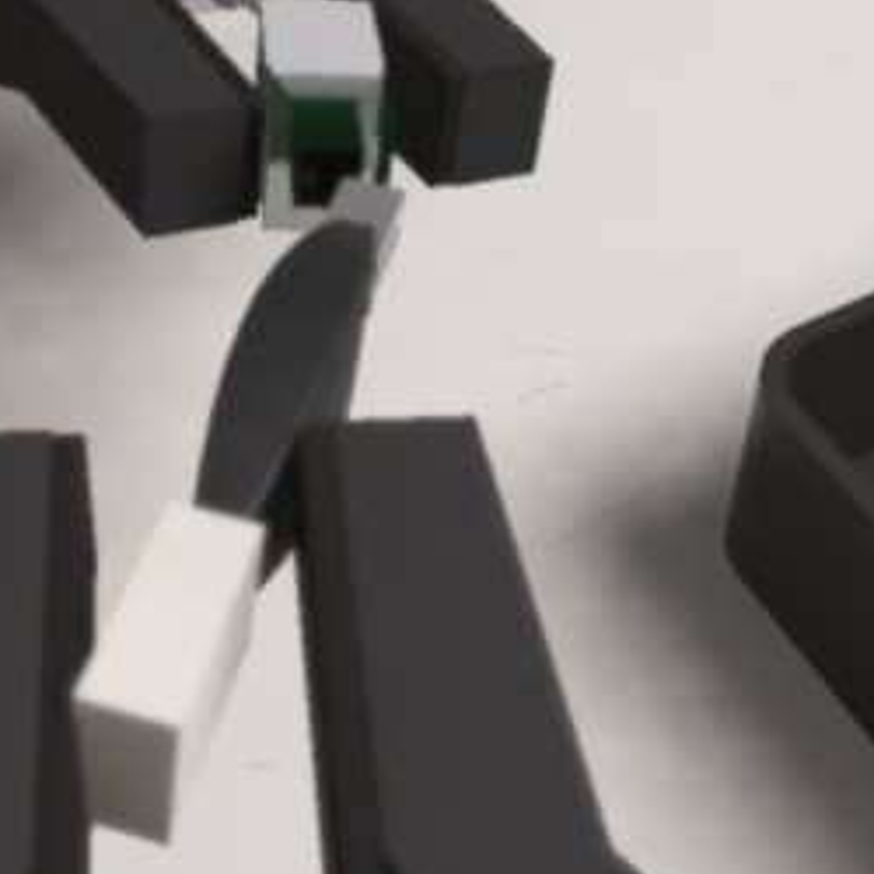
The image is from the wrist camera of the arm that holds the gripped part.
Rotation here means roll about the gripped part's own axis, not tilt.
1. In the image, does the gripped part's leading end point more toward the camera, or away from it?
Away
